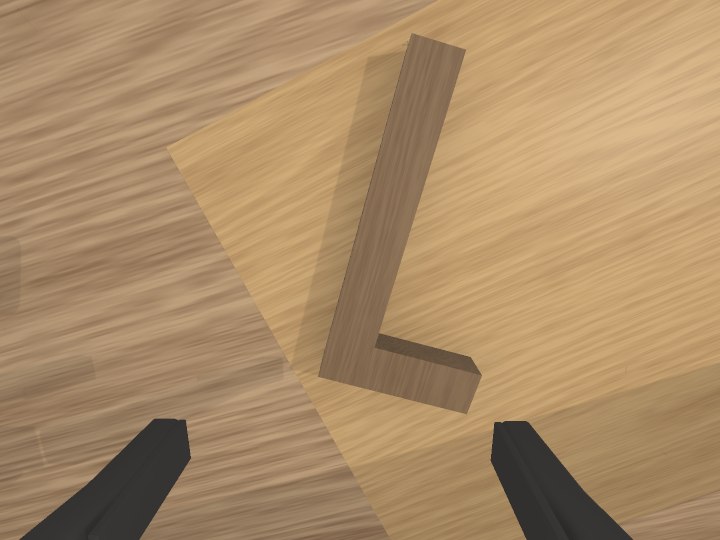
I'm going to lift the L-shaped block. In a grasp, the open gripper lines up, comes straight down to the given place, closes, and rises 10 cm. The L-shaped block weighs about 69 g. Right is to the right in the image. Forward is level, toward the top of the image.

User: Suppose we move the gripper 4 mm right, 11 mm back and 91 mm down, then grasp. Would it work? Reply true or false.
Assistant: true

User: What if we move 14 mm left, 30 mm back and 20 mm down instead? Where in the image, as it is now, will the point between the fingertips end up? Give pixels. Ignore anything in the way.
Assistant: (307, 471)

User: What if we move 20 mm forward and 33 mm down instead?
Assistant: (345, 331)

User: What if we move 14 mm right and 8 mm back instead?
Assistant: (386, 463)

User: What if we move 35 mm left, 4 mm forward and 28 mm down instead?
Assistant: (250, 377)
